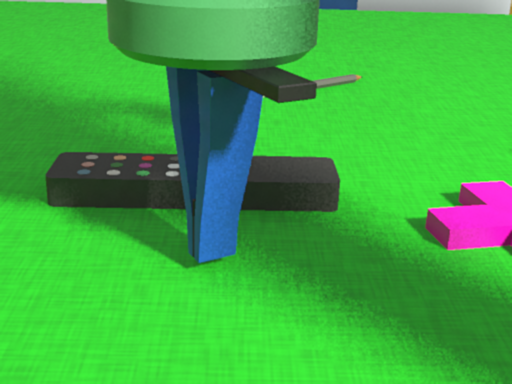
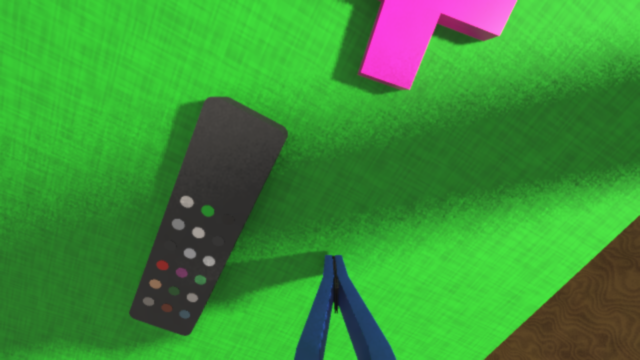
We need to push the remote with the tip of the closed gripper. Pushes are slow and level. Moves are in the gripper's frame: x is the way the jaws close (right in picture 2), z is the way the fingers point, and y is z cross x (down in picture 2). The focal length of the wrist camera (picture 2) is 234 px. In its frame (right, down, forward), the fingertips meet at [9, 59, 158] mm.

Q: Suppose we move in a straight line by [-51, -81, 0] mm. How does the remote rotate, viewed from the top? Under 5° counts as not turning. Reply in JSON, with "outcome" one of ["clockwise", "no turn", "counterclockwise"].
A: {"outcome": "counterclockwise"}
